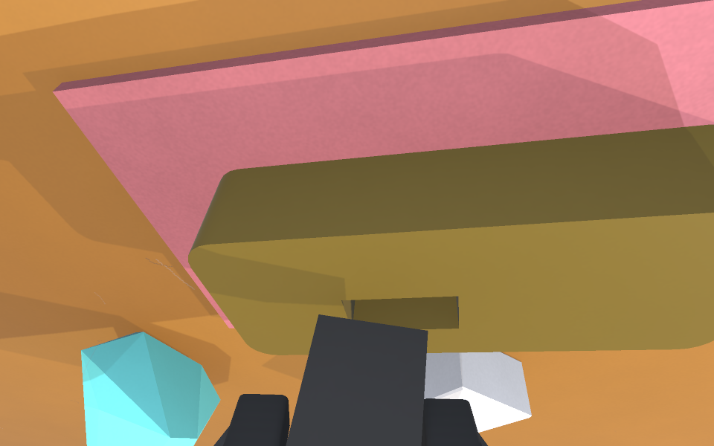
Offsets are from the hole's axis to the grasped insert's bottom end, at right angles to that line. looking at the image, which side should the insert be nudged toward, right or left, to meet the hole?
right
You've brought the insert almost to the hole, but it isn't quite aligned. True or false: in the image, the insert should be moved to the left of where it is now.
False
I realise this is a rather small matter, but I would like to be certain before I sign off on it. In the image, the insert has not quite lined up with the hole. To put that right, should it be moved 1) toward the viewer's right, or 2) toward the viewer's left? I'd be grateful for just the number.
1
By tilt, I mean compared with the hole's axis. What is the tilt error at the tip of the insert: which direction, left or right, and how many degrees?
Right, 5°
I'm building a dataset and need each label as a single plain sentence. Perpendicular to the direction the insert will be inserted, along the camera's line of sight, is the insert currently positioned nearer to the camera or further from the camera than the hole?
It is positioned nearer to the camera.
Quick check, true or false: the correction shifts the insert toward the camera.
False
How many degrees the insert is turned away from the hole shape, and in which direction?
11° clockwise
